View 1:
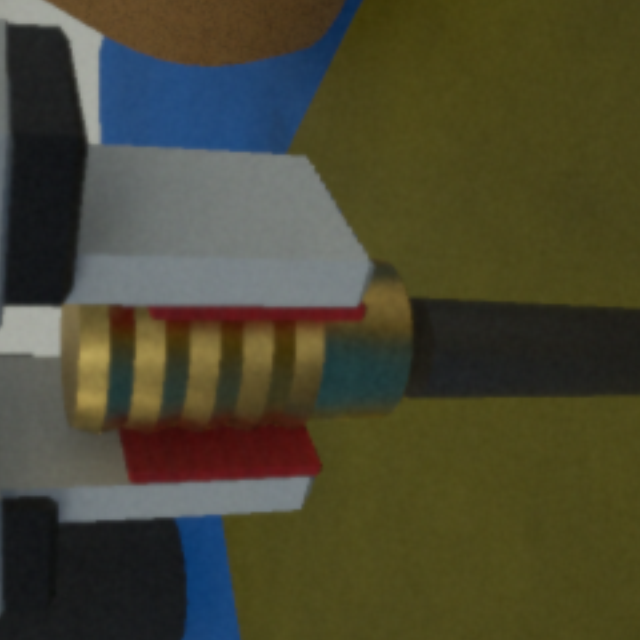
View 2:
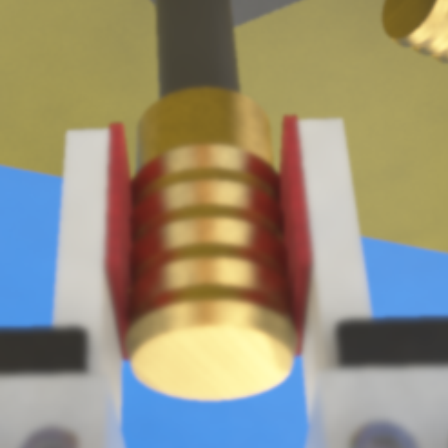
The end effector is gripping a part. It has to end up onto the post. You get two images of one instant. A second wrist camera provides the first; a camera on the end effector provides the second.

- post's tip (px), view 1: x=410, y=347
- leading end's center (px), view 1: x=379, y=338
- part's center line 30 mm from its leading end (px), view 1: x=88, y=338
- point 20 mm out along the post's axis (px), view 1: x=224, y=344
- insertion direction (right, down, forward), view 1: [0.91, 0.02, 0.42]
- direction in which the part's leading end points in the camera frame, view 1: [0.91, 0.00, 0.41]
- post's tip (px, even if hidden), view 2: x=201, y=120
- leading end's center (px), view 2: x=203, y=131
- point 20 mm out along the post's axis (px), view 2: x=211, y=253
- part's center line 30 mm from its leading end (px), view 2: x=211, y=349
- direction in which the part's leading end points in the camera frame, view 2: [0.03, -0.81, 0.59]
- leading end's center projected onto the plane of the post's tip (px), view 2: x=201, y=113
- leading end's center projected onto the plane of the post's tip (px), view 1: x=405, y=339
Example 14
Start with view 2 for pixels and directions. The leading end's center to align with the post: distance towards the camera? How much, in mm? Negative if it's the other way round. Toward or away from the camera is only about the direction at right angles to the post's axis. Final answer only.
-1.4
